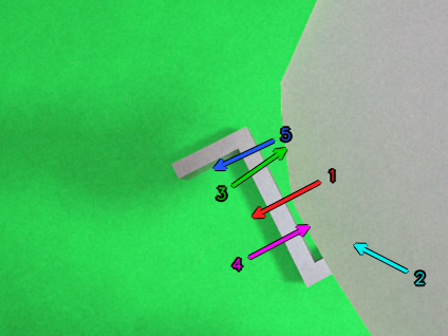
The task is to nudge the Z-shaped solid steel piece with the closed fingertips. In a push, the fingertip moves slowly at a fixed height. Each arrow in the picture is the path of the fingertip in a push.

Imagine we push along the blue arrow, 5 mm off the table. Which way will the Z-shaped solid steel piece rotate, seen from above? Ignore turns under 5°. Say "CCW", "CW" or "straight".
CCW
